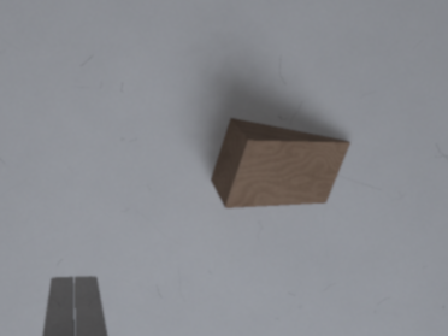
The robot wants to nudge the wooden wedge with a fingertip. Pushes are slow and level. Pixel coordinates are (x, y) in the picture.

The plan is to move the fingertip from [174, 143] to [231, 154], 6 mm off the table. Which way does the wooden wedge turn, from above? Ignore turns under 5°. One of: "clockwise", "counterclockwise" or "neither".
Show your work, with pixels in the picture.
In the picture, it goes mostly right.
The center of mass is at [268, 165]. Projected to the push's height, it's at [265, 161].
The push's line passes through the center of mass.
Pushing right, through the center of mass, slides it with almost no turn.
Answer: neither
